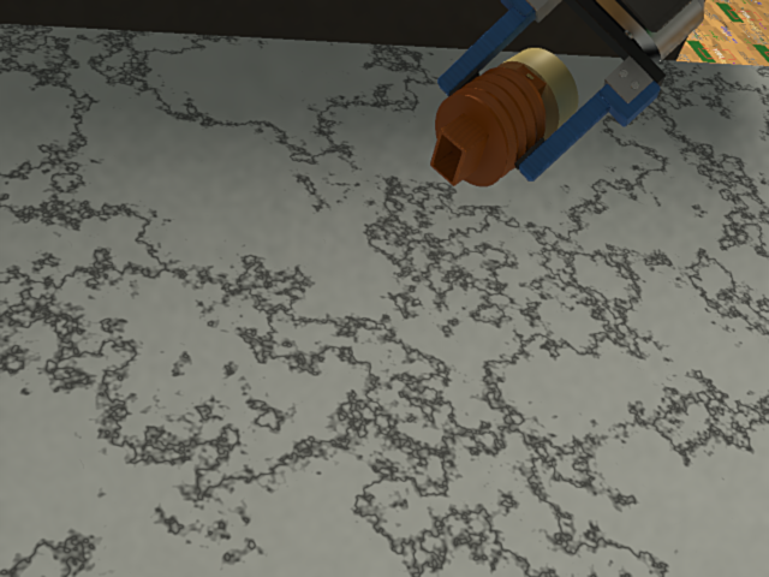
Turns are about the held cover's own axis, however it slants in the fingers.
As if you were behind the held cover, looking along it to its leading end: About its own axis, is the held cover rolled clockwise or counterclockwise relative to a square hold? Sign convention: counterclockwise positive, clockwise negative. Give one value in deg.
-9

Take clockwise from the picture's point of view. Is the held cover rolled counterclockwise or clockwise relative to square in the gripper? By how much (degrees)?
9° counterclockwise

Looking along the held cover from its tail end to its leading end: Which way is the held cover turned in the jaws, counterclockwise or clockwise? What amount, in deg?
9° clockwise

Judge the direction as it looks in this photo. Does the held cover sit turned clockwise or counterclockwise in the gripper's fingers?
counterclockwise
